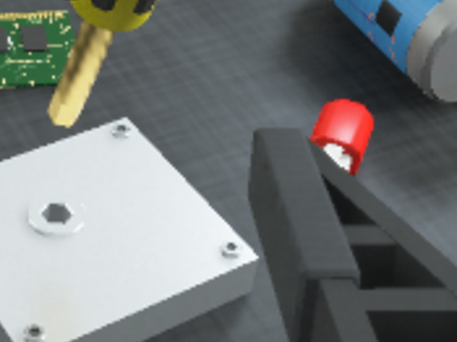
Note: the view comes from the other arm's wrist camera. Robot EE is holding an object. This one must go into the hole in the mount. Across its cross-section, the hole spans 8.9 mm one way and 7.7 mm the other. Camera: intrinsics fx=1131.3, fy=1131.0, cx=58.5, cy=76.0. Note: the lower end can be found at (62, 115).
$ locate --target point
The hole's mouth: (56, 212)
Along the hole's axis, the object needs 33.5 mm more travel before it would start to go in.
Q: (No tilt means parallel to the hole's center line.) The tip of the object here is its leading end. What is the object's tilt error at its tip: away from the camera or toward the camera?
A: The tip is off by 16° away from the camera.

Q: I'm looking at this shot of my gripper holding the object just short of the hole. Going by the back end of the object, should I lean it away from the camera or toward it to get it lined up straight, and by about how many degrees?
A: Away from the camera, 16°

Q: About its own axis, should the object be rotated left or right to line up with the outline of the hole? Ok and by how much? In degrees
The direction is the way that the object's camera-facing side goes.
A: Hard to tell from this view: somewhere between 14° left and 16° right. A closer look or another angle would help.

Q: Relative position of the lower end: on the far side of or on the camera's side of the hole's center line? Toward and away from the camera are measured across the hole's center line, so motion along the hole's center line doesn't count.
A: Far side

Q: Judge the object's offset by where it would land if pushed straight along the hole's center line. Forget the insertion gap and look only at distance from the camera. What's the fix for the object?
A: Move it toward the camera.

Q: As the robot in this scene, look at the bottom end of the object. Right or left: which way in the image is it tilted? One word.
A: left
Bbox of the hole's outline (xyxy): [42, 202, 71, 222]
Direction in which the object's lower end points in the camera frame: [-0.22, 0.57, 0.79]
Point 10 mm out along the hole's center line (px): (58, 187)
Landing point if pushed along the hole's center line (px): (56, 205)
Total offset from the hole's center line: 3.0 mm
